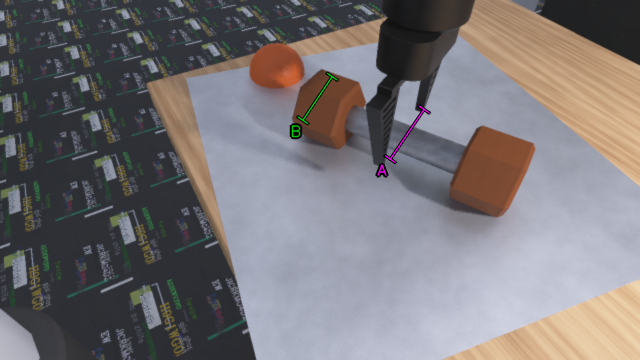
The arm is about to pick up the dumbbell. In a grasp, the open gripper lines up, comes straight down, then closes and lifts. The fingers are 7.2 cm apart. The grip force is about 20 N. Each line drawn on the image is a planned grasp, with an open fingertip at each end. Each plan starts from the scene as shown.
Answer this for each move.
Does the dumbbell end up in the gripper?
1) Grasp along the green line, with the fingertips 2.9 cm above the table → No
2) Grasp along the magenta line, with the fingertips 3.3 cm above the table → No
